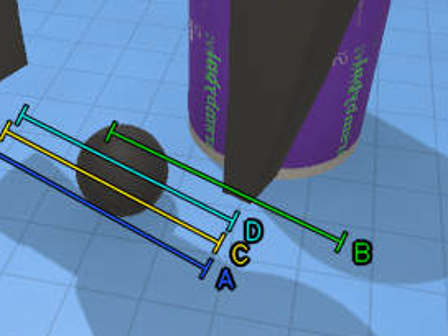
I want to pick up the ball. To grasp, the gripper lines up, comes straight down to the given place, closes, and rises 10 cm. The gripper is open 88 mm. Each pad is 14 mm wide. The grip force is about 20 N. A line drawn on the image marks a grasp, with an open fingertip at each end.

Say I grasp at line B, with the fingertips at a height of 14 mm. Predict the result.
A finger catches its edge, and pushes it aside.
